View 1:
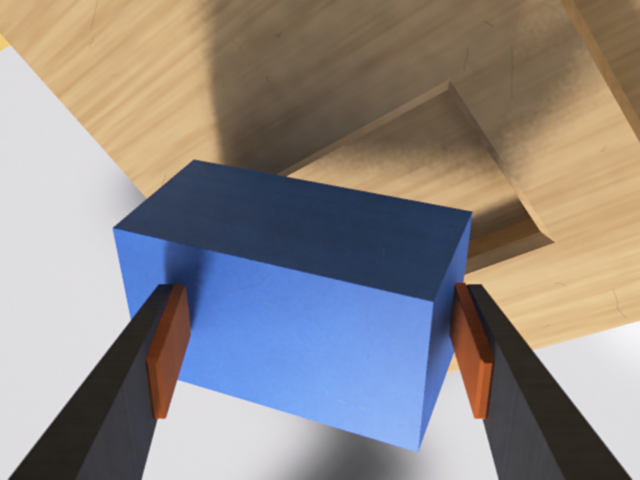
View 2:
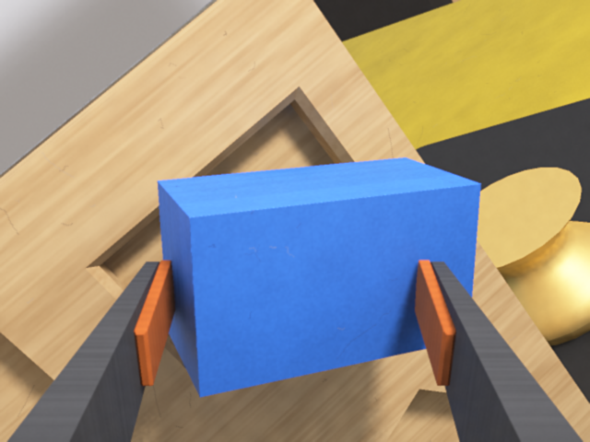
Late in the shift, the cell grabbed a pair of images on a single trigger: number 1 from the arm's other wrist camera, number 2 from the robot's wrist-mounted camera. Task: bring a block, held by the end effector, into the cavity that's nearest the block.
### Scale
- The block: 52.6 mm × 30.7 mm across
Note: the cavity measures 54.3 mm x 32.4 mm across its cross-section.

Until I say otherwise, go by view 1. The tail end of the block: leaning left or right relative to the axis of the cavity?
Left

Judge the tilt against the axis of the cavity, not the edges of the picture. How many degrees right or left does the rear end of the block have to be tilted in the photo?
5° right.

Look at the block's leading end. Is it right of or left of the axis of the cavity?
Left

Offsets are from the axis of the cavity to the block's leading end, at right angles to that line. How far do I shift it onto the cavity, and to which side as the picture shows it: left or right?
6 mm to the right

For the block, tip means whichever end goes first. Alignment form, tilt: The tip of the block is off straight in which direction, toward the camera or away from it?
The tip is off straight by 3° away from the camera.

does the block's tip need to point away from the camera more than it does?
no

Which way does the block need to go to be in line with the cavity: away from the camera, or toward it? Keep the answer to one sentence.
It needs to go toward the camera.

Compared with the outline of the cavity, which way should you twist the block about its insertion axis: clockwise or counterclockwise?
Twist it counterclockwise.

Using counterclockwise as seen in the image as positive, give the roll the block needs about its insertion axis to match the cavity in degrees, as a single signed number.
36
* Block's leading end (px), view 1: (324, 255)
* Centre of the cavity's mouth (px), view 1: (372, 224)
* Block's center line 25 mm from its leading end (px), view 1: (267, 337)
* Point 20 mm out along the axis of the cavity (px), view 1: (342, 289)
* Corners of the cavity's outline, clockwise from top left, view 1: (226, 212), (445, 94), (539, 238), (317, 319)
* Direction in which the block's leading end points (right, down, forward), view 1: [0.37, -0.52, 0.77]
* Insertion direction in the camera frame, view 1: [0.31, -0.59, 0.74]
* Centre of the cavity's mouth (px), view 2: (248, 238)
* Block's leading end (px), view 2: (290, 241)
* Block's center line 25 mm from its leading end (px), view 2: (344, 284)
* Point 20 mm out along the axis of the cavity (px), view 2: (273, 261)
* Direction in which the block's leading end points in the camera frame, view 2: [-0.37, -0.27, 0.89]
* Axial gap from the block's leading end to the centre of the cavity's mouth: 11 mm
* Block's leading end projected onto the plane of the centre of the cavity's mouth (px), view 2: (276, 230)
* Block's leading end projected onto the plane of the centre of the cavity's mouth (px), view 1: (340, 223)

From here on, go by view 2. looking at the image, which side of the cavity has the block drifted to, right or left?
right
